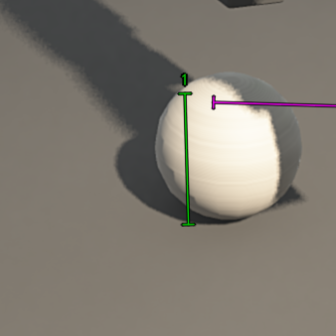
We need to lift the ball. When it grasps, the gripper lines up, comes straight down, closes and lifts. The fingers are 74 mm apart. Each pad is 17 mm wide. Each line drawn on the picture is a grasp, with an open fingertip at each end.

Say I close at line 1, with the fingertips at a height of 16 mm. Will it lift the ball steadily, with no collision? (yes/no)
yes
